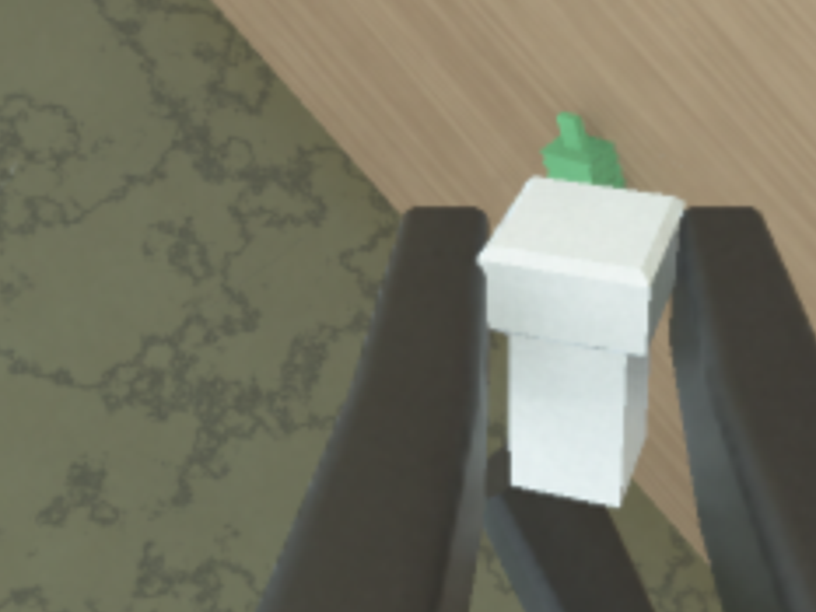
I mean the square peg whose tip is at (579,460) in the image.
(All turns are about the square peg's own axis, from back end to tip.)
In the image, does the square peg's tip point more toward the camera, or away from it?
away
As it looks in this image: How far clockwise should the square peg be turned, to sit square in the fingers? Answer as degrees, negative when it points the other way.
-17
